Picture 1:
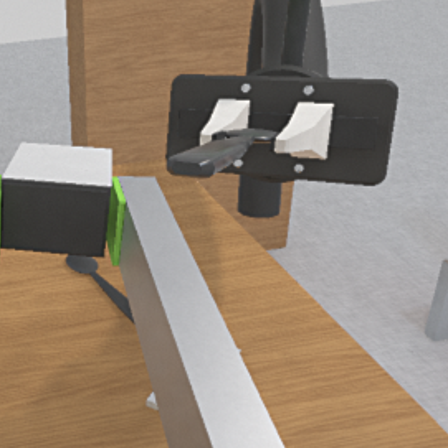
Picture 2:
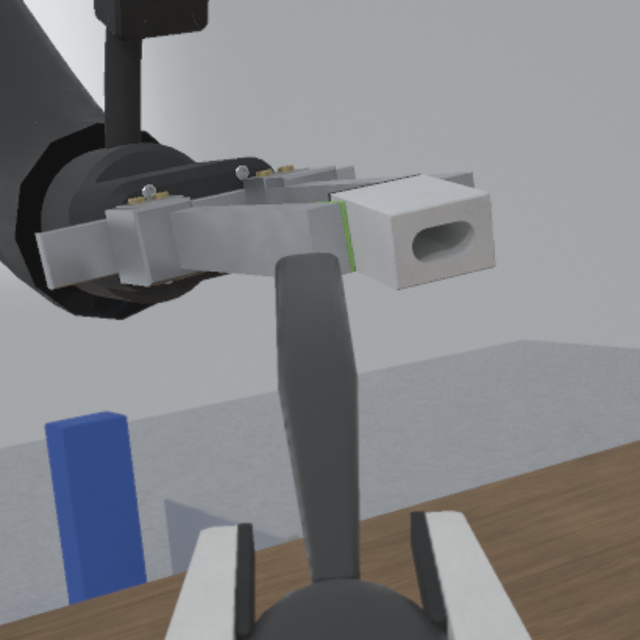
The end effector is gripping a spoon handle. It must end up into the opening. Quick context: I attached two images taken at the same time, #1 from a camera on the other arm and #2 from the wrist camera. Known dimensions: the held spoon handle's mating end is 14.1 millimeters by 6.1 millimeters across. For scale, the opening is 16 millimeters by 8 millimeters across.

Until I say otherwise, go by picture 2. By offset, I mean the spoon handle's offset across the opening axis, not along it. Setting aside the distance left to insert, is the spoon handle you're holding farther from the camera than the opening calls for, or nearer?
Nearer
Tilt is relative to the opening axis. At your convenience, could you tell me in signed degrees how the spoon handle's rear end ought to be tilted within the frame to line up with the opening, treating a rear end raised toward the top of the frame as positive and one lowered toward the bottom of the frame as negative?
+16°
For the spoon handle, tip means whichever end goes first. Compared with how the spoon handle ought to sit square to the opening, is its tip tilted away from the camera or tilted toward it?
Away from the camera
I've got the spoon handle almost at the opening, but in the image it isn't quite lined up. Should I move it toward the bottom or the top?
top
